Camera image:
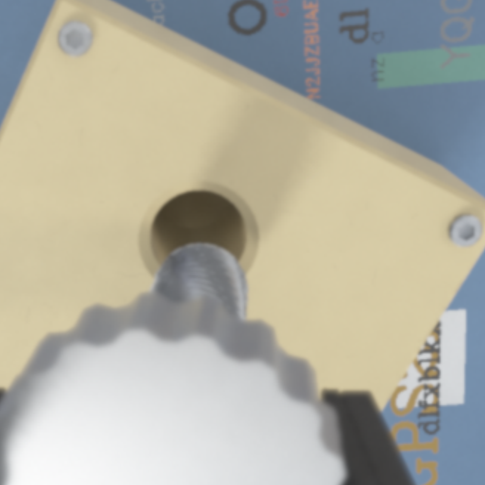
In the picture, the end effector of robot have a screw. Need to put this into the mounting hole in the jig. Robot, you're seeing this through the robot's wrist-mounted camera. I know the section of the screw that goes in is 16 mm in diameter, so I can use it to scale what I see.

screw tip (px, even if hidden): (201, 286)
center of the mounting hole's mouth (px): (198, 240)
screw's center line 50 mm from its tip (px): (173, 424)
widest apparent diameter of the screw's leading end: 86 px
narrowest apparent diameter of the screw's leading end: 80 px
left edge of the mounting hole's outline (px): (150, 246)
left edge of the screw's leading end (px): (158, 289)
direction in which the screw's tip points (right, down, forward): [0.13, -0.33, 0.94]
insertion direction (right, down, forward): [0.03, -0.32, 0.95]
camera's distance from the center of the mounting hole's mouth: 16.9 cm
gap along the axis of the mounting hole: 10.2 mm
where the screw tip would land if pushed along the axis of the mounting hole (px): (199, 267)
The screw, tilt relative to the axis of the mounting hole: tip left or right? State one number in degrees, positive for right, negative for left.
6
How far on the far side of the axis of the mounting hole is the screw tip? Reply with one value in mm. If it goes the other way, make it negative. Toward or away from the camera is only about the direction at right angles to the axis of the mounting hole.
5.1
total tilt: 6°
